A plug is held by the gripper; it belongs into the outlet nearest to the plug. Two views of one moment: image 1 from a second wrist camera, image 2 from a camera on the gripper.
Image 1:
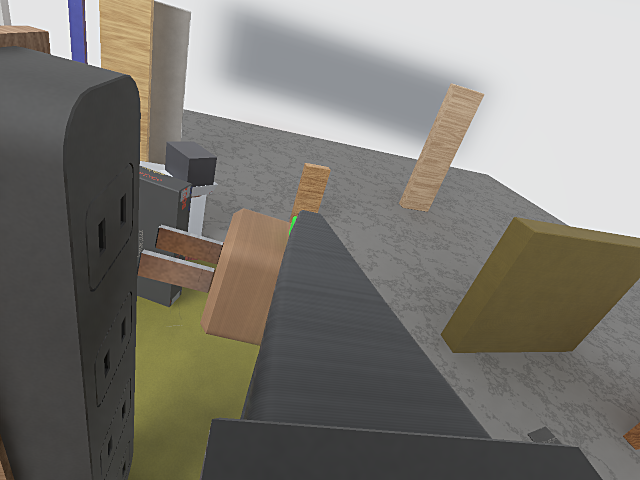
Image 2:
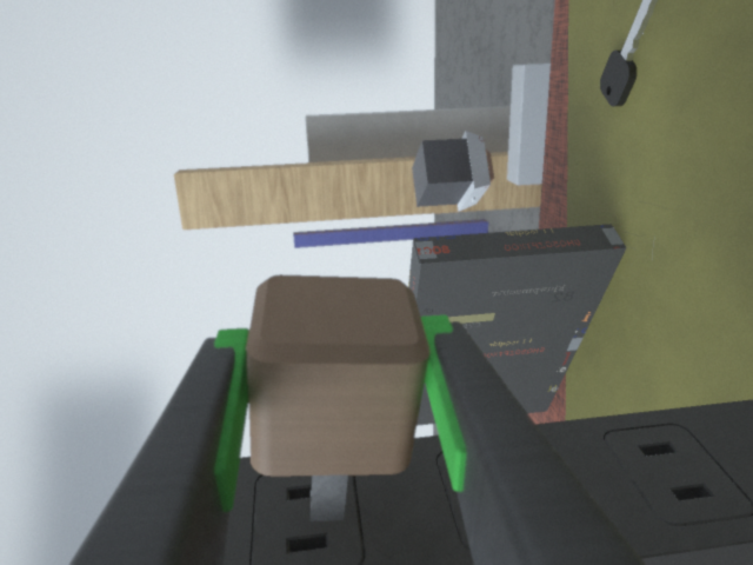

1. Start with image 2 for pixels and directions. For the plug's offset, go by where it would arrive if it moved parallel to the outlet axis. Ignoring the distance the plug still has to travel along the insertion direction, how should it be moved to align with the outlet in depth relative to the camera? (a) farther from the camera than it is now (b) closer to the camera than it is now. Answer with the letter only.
a
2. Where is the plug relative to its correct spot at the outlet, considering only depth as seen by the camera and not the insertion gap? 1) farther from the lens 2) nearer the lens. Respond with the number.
2
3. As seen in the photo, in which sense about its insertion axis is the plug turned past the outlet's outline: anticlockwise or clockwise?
clockwise
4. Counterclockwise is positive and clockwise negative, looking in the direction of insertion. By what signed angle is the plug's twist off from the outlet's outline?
-2°
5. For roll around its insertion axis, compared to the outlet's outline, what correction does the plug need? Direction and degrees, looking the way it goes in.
Counterclockwise 2°
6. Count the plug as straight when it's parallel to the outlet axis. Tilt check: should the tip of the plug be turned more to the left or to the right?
right
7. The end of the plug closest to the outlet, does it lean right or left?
It leans left.
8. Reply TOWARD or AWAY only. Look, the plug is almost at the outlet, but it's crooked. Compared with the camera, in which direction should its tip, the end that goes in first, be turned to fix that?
TOWARD
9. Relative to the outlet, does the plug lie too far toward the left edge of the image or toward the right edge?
It lies too far toward the right edge.
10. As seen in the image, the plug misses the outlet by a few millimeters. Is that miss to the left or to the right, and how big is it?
To the right, 4.5 mm
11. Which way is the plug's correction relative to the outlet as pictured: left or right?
Left
